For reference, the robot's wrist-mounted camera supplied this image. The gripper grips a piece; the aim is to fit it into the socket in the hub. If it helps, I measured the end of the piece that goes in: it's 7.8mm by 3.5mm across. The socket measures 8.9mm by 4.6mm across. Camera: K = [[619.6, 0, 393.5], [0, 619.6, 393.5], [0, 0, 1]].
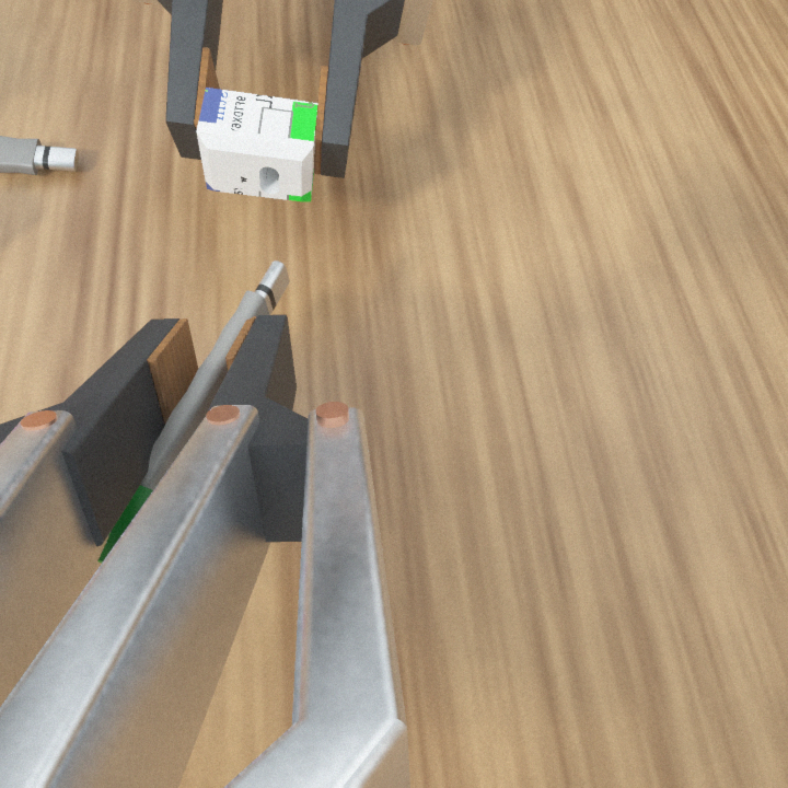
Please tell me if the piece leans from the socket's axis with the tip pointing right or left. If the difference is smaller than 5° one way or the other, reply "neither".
Right

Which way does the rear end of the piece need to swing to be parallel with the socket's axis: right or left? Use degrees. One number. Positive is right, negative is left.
+20

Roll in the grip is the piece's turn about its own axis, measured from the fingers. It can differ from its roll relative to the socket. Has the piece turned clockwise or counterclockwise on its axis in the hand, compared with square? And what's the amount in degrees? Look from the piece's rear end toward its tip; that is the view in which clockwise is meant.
3° clockwise

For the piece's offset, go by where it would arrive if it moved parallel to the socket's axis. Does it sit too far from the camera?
No.

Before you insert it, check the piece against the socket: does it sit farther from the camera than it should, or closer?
Closer

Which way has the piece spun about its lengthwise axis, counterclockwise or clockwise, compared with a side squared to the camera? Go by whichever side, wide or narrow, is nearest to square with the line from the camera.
Counterclockwise

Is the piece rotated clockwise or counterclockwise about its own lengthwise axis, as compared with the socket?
Counterclockwise
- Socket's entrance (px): (269, 180)
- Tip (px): (281, 272)
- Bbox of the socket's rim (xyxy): [259, 167, 279, 193]
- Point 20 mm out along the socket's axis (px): (259, 250)
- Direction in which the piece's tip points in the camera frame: [0.36, -0.83, 0.43]
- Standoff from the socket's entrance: 26.1 mm
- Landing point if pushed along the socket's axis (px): (292, 180)
